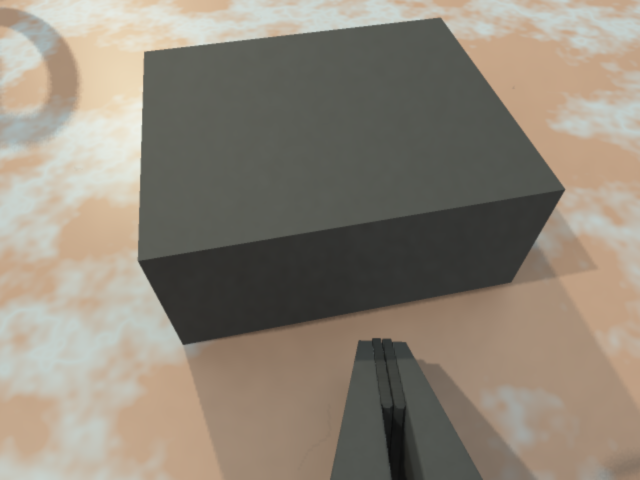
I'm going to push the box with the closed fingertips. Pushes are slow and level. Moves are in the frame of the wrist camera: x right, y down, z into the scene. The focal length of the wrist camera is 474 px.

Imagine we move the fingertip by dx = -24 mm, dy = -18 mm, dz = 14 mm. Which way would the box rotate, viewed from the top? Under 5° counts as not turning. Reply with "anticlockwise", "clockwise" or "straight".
clockwise

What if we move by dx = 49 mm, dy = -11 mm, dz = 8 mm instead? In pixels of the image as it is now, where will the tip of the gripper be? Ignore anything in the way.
[595, 313]
